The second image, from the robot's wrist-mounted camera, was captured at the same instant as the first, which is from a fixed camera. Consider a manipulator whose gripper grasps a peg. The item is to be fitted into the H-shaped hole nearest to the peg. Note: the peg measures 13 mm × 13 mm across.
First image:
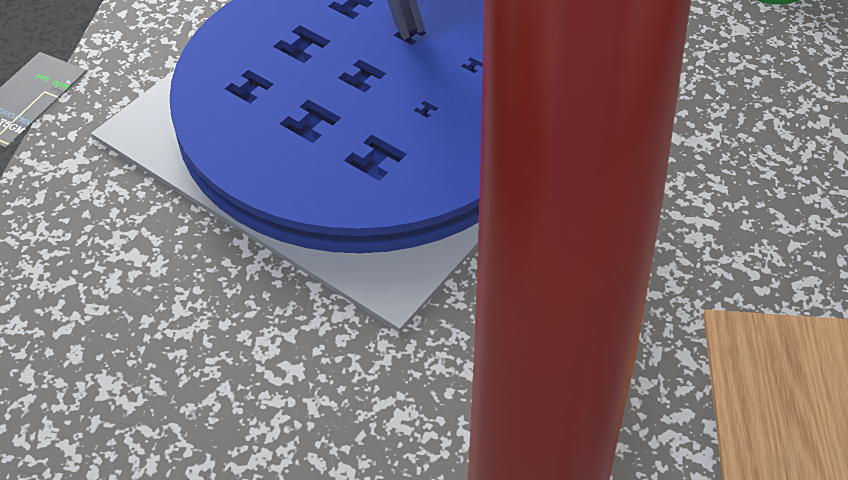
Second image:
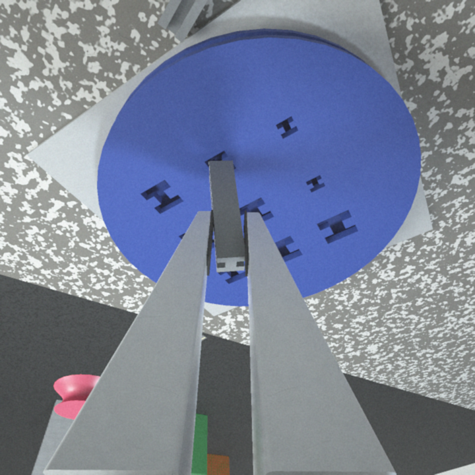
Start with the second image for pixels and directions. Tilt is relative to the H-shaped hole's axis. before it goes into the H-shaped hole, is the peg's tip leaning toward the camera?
yes

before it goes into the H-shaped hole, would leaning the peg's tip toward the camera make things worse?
yes

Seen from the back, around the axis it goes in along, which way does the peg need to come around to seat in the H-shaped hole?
Counterclockwise

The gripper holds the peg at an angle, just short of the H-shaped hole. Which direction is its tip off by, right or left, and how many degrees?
Left, 3 degrees

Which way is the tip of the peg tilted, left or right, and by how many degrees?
Left, 3 degrees
